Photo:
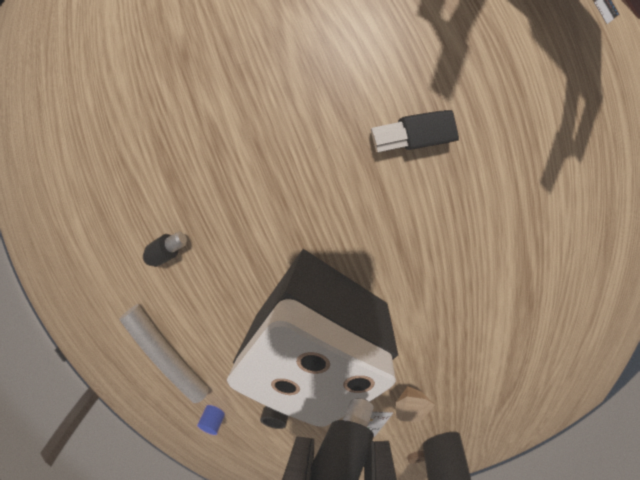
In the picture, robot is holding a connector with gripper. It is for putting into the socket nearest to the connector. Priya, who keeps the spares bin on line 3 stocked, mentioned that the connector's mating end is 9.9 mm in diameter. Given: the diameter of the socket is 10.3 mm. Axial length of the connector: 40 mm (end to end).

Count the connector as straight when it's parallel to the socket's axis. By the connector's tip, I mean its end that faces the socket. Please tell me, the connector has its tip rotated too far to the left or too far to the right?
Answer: Too far to the right.
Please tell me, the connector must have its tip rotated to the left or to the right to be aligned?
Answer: To the left.
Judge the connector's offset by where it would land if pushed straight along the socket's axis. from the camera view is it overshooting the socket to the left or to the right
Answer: to the right
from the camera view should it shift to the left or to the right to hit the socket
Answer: to the left
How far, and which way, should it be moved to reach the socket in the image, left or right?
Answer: 1.4 mm left
